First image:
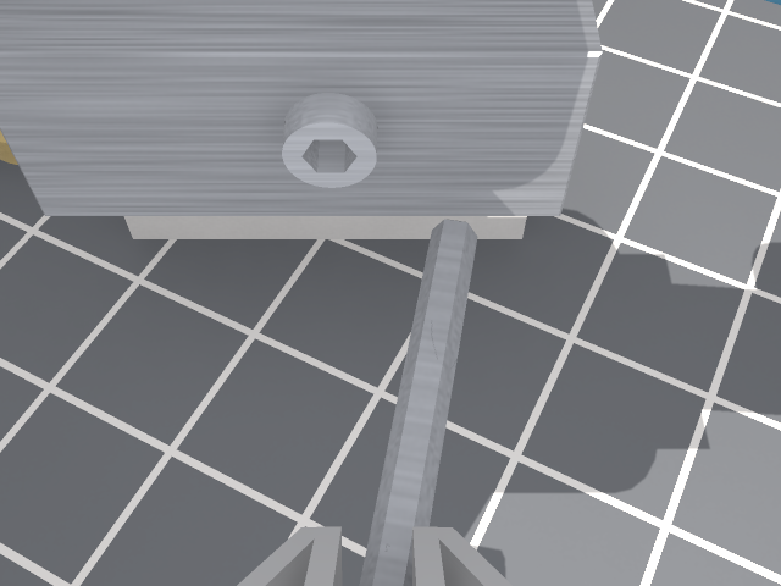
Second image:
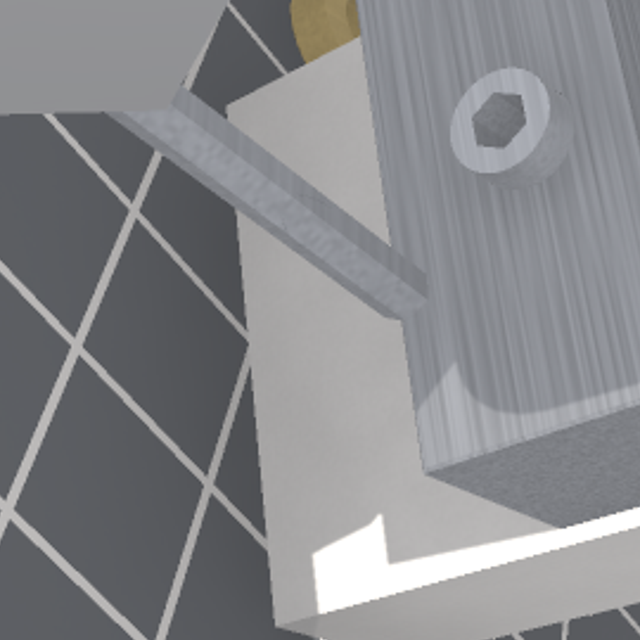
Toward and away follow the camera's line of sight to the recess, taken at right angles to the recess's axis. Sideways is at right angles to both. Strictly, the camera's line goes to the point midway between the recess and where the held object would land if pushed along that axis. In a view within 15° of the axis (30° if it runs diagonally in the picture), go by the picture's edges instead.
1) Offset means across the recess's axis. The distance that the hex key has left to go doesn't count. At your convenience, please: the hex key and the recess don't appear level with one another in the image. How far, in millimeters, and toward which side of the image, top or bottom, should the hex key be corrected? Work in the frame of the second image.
Toward the top, 20 mm
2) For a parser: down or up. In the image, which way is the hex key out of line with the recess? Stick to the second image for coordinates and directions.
down
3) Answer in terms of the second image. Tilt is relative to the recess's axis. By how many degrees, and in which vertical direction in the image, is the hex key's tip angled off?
7° down
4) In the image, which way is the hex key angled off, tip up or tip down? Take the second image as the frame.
Tip down
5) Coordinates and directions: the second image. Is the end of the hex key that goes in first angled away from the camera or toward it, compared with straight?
toward
